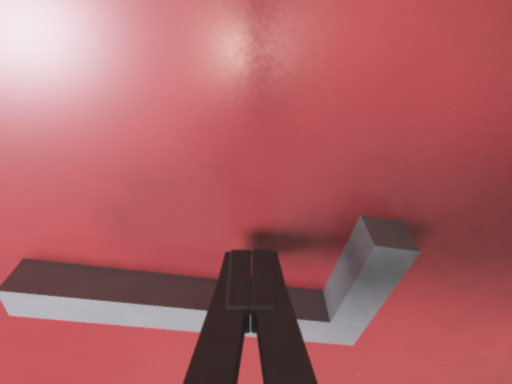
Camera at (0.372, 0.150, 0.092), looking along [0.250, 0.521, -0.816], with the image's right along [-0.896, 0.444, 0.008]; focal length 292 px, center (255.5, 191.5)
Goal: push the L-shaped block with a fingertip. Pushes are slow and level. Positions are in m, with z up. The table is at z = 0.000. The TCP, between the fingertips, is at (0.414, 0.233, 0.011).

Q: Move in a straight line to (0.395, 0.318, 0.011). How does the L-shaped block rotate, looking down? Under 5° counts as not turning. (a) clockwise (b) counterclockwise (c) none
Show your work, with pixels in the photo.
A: The push goes from (251, 262) to (352, 346).
In the photo, it goes mostly right.
The center of mass is at (233, 297).
The push's line passes above the center of mass.
Pushing right, above the center of mass, turns it clockwise.
Answer: a

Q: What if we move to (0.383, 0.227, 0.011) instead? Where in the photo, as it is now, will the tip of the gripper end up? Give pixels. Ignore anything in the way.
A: (316, 226)

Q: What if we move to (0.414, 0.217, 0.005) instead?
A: (232, 226)
